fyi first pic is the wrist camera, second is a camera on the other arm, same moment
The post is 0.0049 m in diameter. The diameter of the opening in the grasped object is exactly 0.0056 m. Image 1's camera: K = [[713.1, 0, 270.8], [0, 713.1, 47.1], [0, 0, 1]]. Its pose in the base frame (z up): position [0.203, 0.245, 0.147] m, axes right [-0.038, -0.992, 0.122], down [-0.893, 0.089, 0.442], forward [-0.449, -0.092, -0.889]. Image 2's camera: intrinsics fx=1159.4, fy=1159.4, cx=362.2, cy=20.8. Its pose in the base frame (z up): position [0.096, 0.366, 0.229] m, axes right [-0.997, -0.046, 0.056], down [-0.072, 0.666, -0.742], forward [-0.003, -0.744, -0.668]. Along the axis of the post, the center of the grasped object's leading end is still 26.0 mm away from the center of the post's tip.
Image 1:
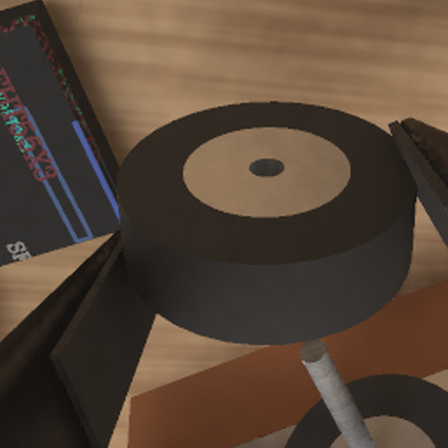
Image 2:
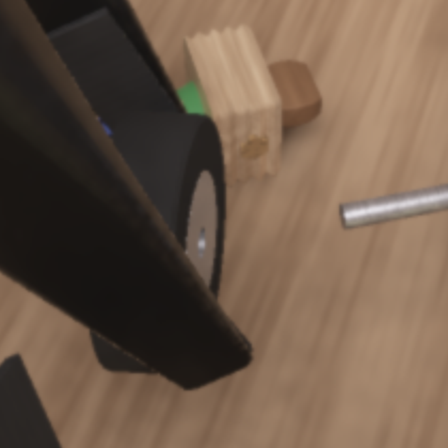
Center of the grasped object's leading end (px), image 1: (268, 241)
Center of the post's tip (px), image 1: (312, 350)
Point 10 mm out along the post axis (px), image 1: (293, 314)
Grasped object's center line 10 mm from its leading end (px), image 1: (267, 189)
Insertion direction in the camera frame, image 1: [0.35, 0.82, 0.45]
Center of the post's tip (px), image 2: (342, 217)
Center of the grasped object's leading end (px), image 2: (202, 242)
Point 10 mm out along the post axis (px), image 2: (289, 227)
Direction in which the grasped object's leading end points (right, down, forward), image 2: [1.00, 0.04, -0.07]
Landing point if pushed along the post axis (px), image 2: (340, 215)
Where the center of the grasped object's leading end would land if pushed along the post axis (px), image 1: (319, 340)
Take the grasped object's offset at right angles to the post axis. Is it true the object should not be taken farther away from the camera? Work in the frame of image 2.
Yes
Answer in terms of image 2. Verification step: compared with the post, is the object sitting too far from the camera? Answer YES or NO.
YES
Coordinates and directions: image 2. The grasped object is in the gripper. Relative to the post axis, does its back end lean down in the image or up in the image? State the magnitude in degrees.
Up, 14°
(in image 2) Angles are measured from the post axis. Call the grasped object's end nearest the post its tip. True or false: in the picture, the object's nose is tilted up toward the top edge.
False
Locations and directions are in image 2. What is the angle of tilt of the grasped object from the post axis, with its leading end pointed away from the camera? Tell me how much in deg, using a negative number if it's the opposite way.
-16
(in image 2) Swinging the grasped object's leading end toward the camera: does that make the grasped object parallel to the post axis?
No
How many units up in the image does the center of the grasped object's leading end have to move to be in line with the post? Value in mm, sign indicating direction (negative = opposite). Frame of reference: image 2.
-0.3
